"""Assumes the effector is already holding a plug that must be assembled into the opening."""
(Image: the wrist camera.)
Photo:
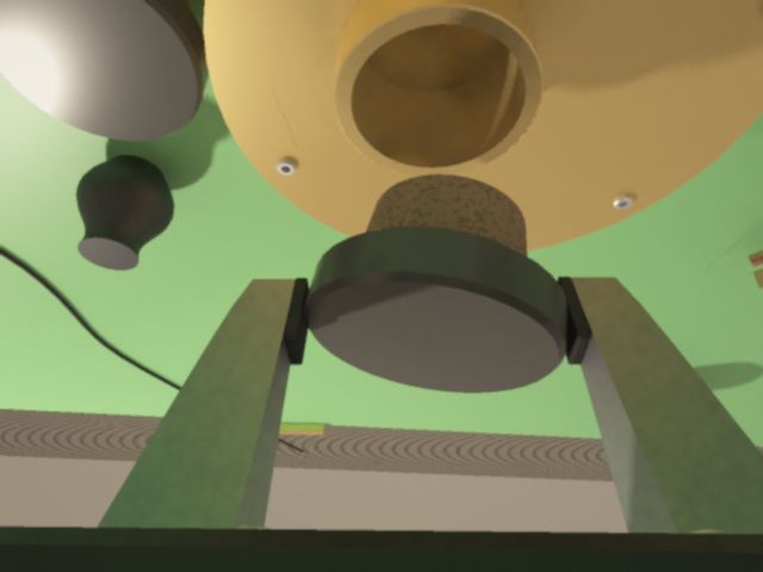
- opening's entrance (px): (437, 105)
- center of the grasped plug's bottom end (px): (447, 226)
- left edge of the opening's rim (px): (352, 115)
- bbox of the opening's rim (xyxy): [351, 24, 525, 167]
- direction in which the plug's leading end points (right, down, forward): [0.19, -0.85, 0.49]
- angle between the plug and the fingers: 20°
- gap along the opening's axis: 0.017 m
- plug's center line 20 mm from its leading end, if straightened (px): (454, 321)
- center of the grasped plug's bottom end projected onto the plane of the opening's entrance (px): (443, 162)

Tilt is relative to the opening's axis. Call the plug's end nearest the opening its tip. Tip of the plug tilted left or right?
Right

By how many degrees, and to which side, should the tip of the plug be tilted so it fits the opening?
10° to the left

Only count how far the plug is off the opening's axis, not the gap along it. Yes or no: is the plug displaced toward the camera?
No
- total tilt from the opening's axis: 10°
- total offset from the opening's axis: 0.014 m
